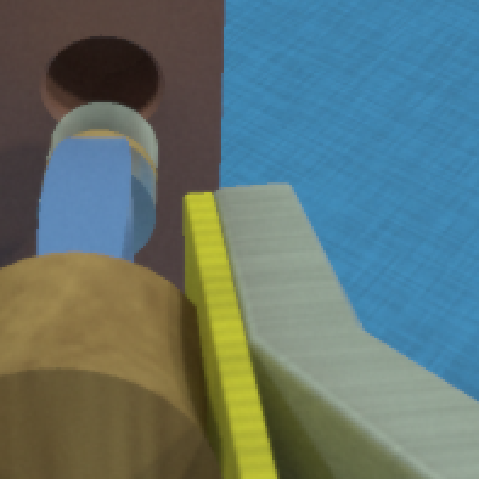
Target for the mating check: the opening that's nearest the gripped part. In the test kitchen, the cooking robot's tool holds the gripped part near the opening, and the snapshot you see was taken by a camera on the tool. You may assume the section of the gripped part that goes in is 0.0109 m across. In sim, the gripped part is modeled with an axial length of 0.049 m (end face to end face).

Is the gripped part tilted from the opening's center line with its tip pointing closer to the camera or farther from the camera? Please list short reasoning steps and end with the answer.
If it were straight, the gripped part would be seen about 40° from end-on
It's seen about 29° from end-on
Its rear end leans 40 - 29 = 11° closer to the camera, so its tip points farther from the camera
So: Farther
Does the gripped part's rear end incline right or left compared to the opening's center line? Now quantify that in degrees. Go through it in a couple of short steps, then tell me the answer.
Tip at (104, 147)
30 mm back along its center line: (84, 328)
If it were straight, that would be at (111, 384)
The difference has a component of 25.7 px left
At about 12.31 px/mm, that's 25.7 / 12.31 = 2.1 mm
Its rear end leans asin(2.1 / 30) = 4° that way, so its tip points right
So: 4° left
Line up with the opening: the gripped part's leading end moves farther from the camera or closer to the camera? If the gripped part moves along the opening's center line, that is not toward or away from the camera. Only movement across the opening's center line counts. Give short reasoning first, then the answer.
Tip at (104, 147), opening at (102, 86)
Gap along the axis ≈ 5.5 mm
Pushed straight in, it lands at (103, 113)
Its miss has a component of 26.8 px farther from the camera
Scale that way ≈ 7.58 px/mm
Offset = 26.8 / 7.58 = 3.5 mm
So: Closer
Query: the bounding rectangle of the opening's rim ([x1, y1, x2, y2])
[45, 40, 159, 130]
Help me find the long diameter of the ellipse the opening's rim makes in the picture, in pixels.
114
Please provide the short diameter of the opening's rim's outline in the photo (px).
90
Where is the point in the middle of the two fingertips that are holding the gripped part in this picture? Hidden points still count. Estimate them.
(64, 306)
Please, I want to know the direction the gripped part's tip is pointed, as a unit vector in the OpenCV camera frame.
[0.03, -0.40, 0.92]
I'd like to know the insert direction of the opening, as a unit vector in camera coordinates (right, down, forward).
[-0.04, -0.58, 0.82]
